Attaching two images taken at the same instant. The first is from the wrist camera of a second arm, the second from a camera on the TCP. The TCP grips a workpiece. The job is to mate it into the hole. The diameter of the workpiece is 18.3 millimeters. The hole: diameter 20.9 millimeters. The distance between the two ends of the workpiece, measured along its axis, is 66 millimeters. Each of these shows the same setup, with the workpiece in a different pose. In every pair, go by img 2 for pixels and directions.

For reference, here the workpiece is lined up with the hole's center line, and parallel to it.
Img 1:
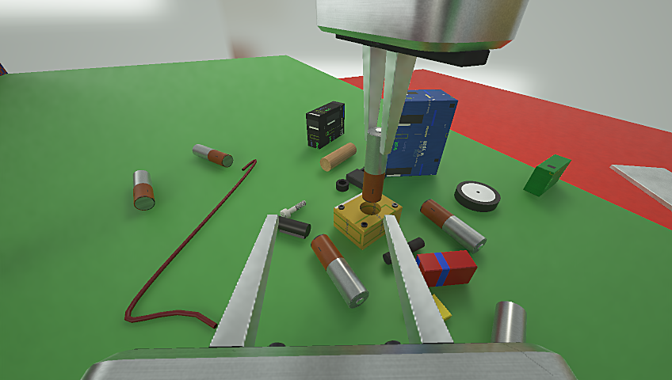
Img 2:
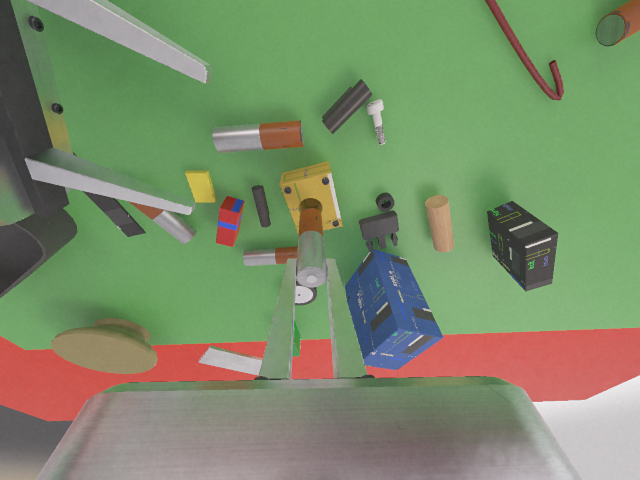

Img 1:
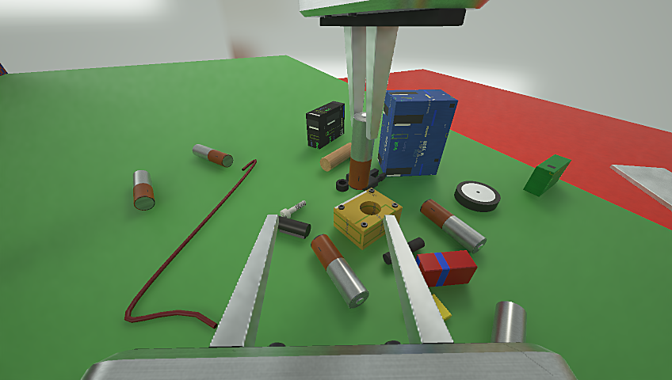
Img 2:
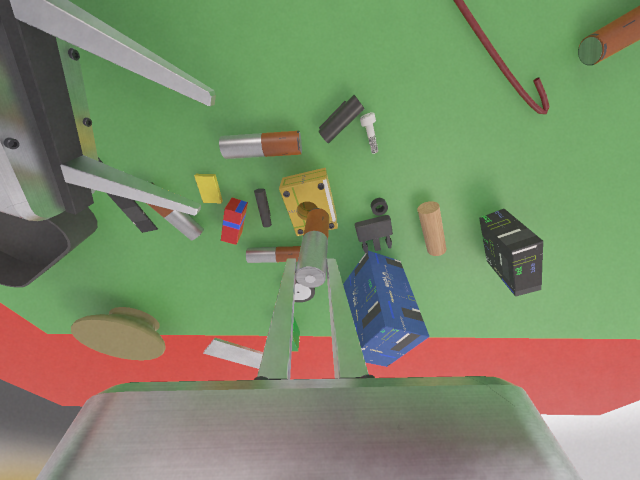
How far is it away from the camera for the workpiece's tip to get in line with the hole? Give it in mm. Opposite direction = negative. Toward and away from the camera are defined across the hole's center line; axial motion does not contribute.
10.1

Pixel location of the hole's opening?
(307, 211)

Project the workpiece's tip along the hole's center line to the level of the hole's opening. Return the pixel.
(318, 202)

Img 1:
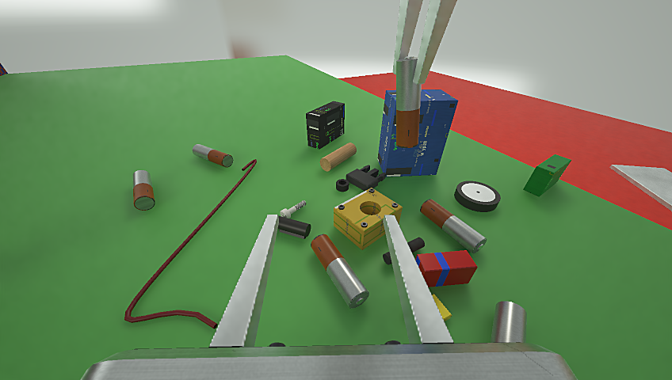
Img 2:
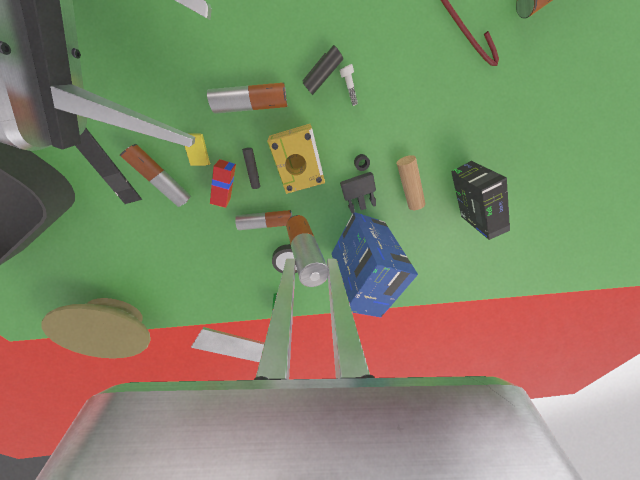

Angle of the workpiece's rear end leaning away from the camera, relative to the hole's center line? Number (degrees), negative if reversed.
-4

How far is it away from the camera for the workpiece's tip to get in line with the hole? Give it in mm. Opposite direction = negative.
-29.7

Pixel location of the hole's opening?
(295, 164)

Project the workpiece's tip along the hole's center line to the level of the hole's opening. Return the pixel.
(296, 193)

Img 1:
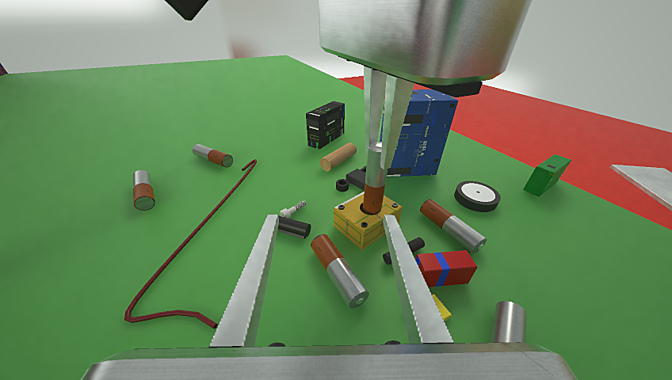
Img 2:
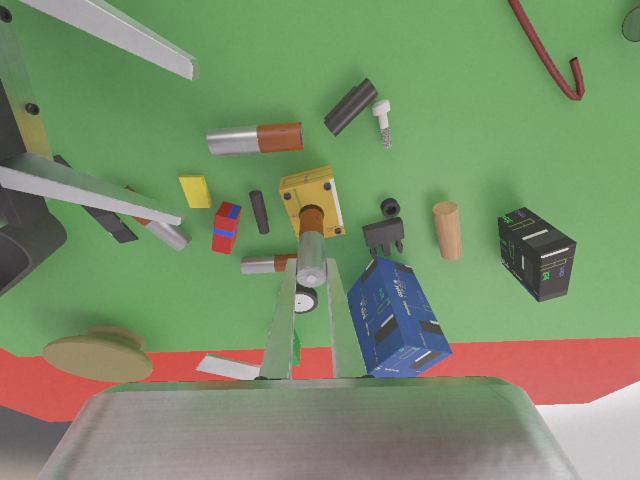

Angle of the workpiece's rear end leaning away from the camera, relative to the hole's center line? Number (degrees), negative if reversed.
0

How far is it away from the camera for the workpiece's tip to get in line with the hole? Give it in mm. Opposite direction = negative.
-2.0

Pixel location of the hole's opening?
(311, 215)

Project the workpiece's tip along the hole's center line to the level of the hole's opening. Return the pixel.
(311, 217)

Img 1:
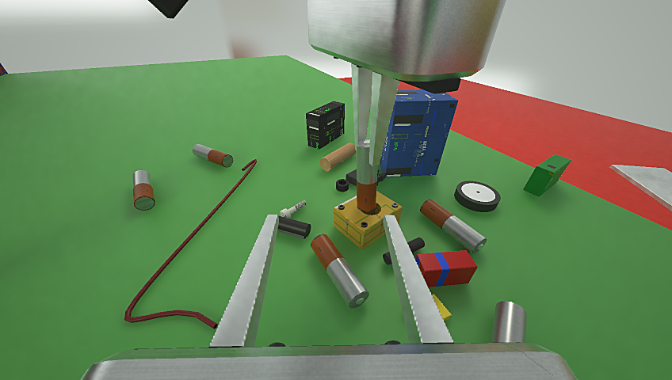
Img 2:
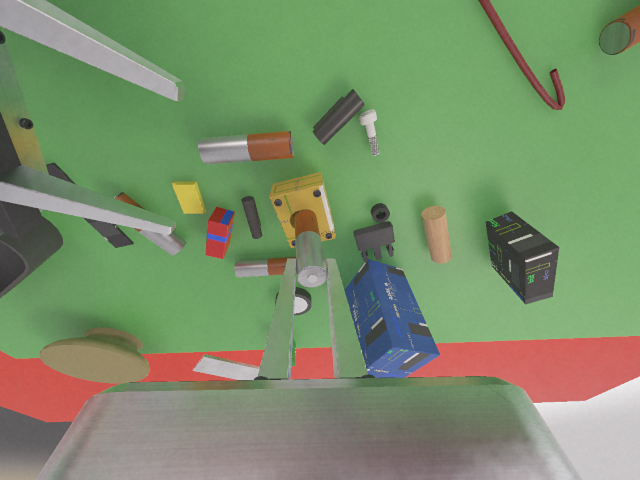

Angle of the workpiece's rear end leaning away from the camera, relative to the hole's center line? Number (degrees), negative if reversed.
-2

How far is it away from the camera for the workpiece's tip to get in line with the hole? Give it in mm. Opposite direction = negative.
3.3

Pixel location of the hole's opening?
(302, 221)

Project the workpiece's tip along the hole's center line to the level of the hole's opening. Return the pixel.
(305, 217)

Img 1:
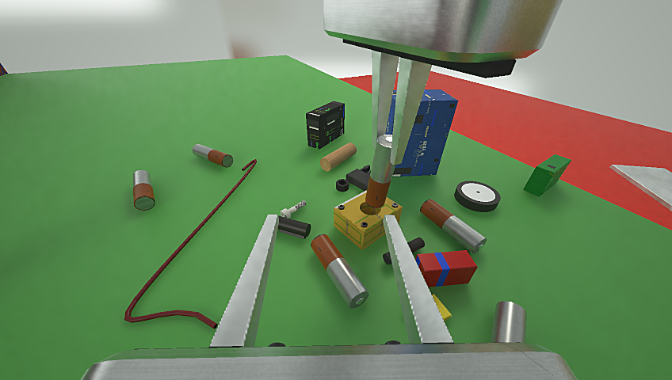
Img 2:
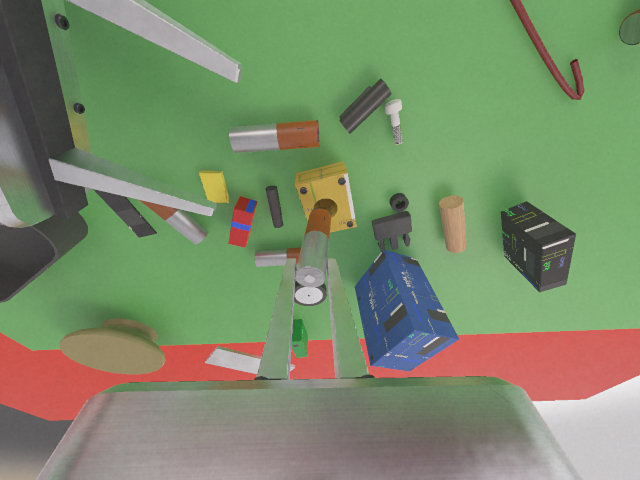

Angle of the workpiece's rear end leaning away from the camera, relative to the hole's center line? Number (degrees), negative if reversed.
-1

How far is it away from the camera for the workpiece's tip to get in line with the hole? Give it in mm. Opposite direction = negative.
0.0

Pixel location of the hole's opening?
(325, 209)

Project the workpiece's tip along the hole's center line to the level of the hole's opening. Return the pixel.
(319, 209)
